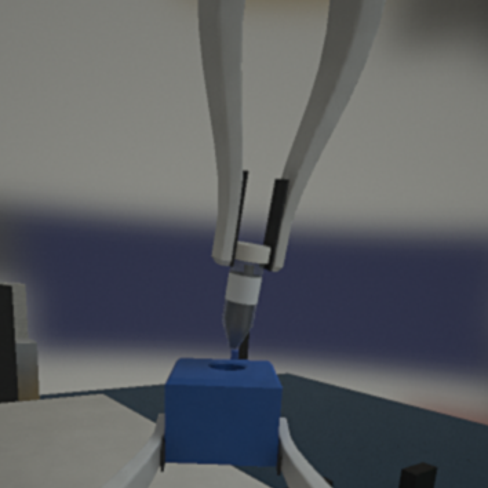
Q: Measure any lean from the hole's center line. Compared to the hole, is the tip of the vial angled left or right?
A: Left.
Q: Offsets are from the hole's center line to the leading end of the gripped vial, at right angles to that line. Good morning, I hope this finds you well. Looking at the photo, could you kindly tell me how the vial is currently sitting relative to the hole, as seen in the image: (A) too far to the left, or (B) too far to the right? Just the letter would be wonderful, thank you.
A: B
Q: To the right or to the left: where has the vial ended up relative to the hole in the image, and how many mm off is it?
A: To the right, 2 mm
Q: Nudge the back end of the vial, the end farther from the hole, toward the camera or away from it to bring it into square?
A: Away from it
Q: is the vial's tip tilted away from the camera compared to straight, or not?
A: yes
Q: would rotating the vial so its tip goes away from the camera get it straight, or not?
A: no
